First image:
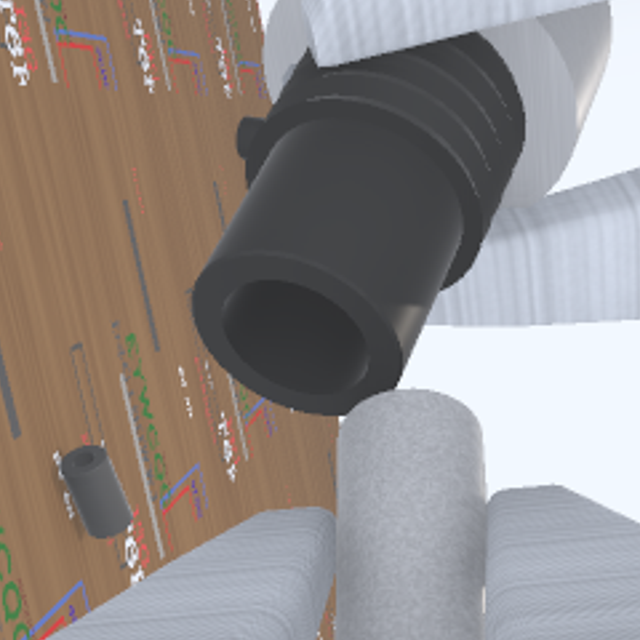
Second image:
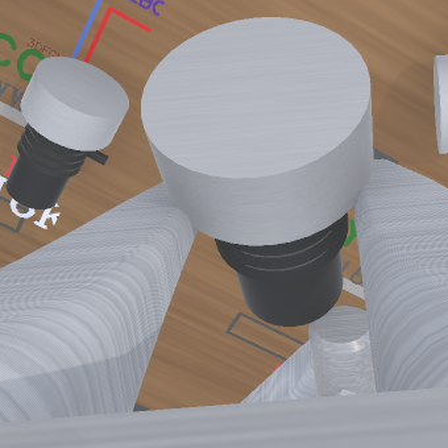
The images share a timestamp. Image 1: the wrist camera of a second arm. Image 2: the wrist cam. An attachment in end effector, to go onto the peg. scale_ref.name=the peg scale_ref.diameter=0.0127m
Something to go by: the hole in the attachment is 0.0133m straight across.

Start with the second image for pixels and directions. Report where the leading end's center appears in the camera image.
x=292, y=282
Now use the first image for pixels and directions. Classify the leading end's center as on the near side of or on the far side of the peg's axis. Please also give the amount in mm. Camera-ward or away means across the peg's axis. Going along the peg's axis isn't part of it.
7.4 mm to the near side
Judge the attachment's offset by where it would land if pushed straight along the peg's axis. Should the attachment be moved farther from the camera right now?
Yes
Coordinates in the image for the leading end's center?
x=295, y=339
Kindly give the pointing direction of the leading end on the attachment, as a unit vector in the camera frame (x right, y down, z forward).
[-0.27, 0.75, -0.60]
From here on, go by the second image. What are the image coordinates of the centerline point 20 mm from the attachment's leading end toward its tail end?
x=280, y=218
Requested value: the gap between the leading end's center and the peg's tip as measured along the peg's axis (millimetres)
3.5
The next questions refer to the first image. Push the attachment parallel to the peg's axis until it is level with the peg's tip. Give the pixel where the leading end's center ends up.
x=293, y=367
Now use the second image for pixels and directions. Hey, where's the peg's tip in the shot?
x=342, y=323
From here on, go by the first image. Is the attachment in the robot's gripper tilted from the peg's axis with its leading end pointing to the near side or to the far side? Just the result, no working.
Far side
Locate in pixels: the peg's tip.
x=410, y=429
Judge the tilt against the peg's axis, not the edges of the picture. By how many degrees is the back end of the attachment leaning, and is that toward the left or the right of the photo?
19°, toward the right.
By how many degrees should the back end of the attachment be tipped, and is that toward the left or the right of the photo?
19°, toward the left.
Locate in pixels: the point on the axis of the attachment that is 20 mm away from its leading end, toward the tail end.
x=369, y=192
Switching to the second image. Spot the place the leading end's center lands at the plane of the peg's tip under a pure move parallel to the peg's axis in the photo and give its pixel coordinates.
x=294, y=297
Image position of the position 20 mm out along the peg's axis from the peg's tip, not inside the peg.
x=333, y=233
